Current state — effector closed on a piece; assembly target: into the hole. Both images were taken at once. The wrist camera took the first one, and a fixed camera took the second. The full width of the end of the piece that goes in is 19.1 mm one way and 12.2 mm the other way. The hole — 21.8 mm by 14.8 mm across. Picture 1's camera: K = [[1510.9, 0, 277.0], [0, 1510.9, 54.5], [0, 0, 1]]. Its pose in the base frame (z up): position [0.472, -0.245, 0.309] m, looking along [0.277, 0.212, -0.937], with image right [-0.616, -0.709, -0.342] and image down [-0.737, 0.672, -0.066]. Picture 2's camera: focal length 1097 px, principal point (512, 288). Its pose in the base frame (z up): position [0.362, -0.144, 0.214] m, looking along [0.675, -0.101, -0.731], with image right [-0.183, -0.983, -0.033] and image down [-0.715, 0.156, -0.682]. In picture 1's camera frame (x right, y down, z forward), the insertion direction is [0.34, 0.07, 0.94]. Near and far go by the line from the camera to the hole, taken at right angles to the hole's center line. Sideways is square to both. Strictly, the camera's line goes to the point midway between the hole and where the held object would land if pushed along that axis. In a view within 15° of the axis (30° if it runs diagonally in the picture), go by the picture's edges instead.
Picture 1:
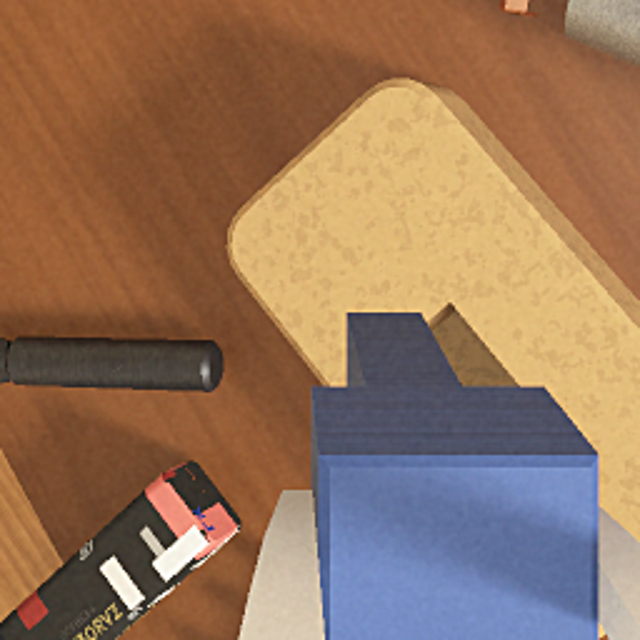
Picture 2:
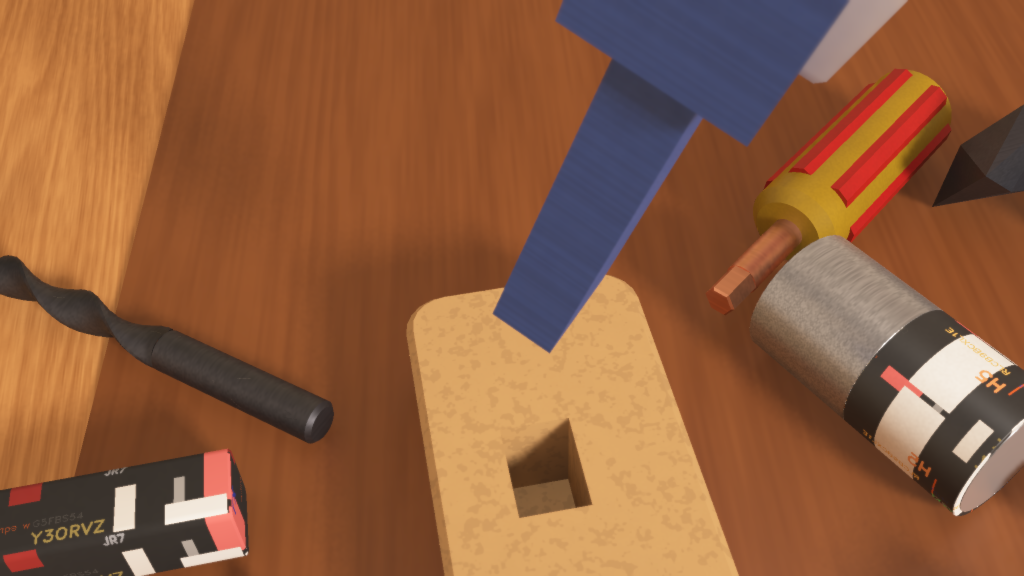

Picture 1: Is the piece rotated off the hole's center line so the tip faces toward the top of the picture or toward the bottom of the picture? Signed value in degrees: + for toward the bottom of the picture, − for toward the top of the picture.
-13
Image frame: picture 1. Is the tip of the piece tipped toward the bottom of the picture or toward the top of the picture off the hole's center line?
up
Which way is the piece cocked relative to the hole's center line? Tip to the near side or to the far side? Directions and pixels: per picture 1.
far side
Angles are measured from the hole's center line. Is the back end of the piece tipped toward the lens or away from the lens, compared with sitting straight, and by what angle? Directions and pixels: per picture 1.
Toward the lens, 16°
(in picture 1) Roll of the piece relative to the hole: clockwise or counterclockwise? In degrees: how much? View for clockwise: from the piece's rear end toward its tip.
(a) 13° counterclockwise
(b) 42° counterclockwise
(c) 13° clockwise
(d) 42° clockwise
d
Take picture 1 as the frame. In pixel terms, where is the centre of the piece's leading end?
(383, 371)
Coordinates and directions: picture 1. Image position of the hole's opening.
(458, 371)
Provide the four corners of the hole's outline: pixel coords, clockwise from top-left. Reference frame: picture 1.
(393, 350), (450, 301), (525, 393), (467, 442)
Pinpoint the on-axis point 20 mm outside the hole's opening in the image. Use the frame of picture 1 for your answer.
(432, 386)
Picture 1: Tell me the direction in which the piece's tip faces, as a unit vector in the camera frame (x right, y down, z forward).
[0.00, 0.00, 1.00]
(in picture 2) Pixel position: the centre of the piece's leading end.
(548, 296)
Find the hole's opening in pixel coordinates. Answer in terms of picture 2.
(544, 466)
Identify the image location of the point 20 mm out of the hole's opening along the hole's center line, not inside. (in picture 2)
(543, 407)
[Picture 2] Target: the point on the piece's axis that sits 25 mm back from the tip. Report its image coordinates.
(589, 222)
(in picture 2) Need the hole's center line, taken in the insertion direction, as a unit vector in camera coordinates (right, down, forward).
[0.03, 0.68, 0.73]
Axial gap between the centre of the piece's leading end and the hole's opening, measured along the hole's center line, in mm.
45 mm
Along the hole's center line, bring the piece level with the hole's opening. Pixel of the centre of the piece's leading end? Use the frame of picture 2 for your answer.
(550, 442)
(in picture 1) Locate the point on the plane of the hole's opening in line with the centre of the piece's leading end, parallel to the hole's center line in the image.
(448, 340)
